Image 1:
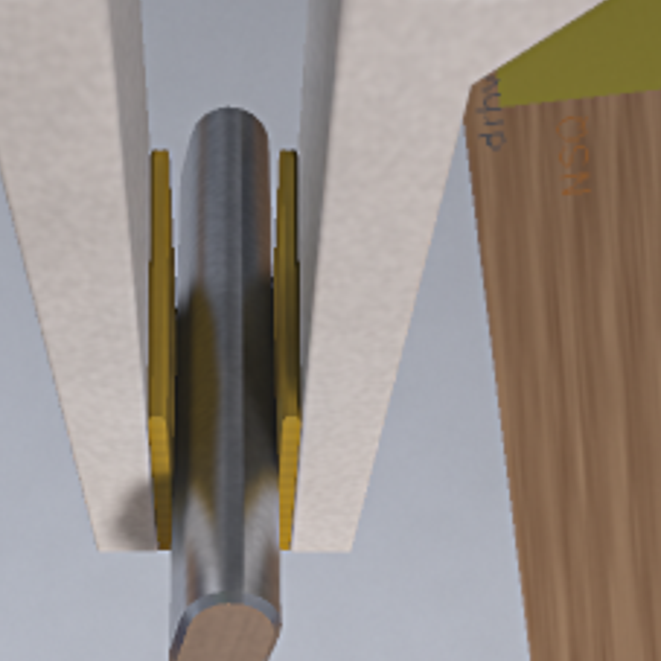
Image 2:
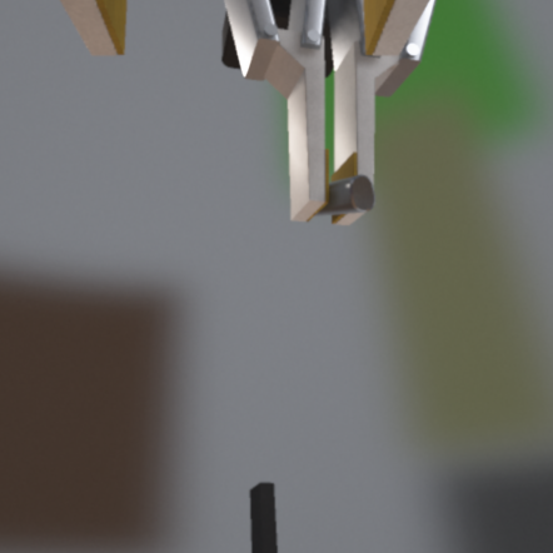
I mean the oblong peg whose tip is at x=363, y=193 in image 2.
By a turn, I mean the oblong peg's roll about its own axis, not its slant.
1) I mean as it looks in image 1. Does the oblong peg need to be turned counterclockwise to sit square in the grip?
yes
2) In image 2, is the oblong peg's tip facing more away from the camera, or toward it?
toward
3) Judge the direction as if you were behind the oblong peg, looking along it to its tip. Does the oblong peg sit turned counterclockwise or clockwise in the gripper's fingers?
clockwise
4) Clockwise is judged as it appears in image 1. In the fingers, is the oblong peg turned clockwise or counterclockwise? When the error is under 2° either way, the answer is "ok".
clockwise
